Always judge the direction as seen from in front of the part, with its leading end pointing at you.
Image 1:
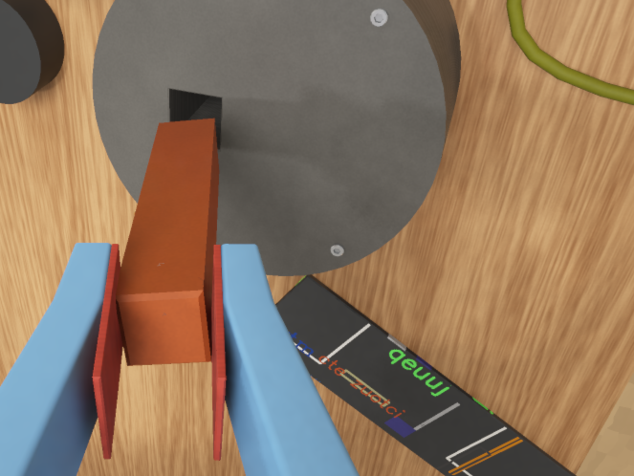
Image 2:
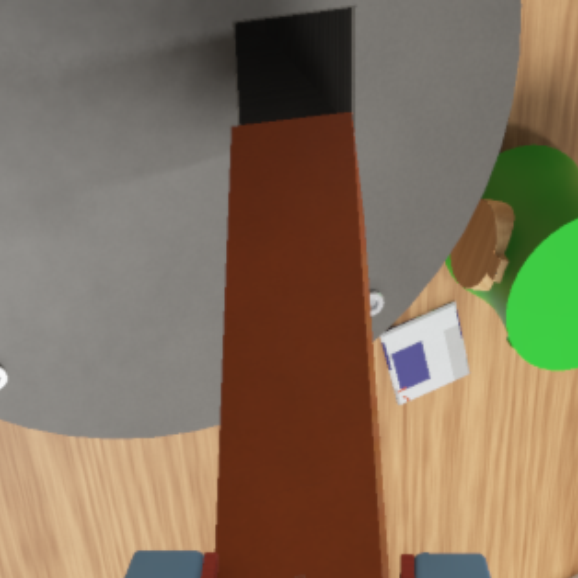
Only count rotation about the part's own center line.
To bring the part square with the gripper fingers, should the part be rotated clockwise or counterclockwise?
counterclockwise
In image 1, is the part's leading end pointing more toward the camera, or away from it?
away
